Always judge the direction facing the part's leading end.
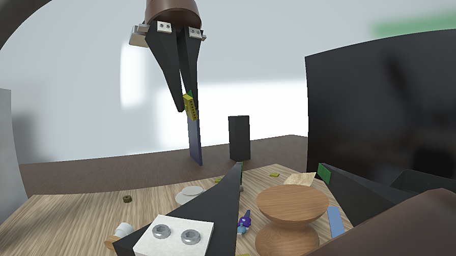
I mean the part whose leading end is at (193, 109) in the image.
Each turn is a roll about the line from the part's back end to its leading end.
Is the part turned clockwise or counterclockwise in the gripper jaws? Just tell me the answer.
counterclockwise
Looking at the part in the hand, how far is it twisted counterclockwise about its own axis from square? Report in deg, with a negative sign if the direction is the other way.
22
